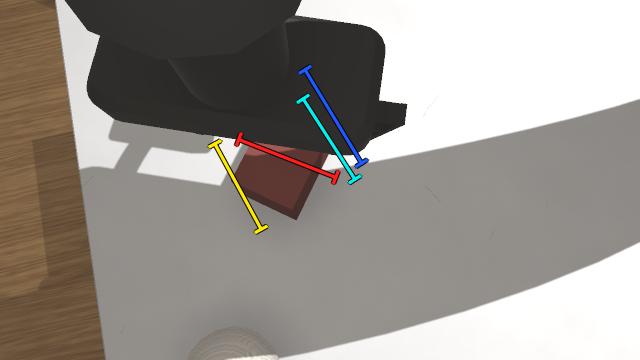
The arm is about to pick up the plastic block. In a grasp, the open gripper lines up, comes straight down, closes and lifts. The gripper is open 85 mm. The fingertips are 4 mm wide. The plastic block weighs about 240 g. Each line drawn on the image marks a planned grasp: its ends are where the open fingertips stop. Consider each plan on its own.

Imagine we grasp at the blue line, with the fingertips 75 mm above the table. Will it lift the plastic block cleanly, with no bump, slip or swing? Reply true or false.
false

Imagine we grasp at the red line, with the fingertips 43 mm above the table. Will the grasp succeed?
Yes
